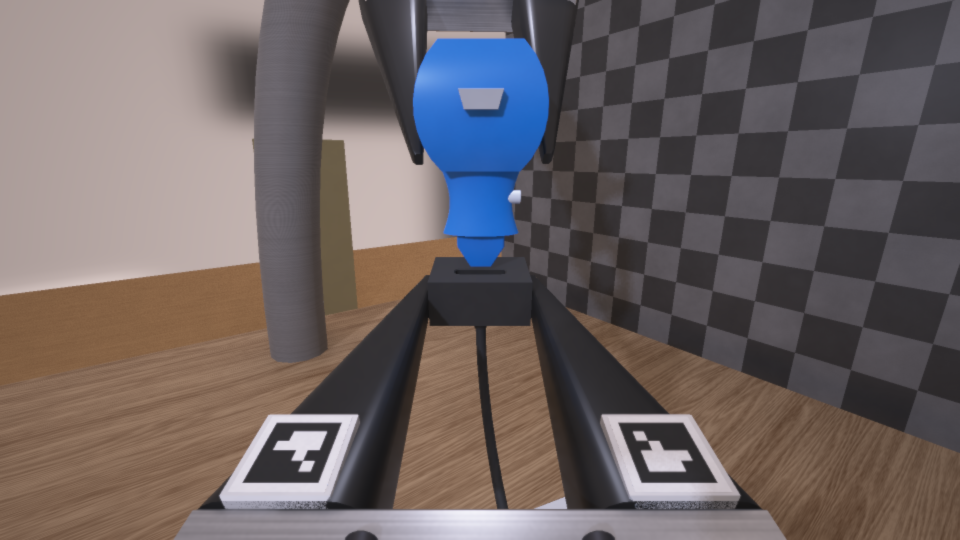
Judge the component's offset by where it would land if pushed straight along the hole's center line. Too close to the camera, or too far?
Too far.

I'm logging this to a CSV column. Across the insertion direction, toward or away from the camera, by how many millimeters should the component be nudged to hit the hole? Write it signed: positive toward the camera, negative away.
1.7

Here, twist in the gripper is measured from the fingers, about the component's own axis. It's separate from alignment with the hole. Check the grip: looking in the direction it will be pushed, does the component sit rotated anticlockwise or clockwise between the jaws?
It sits rotated clockwise between the jaws.
